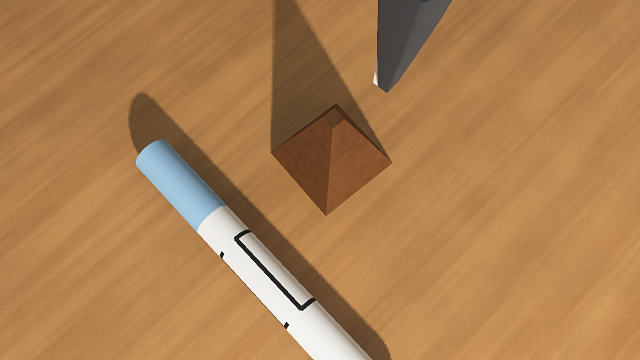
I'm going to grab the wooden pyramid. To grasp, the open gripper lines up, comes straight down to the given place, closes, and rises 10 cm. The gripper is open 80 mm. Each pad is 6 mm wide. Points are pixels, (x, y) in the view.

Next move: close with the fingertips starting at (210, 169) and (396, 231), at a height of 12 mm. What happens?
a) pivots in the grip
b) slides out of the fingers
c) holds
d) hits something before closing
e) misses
e
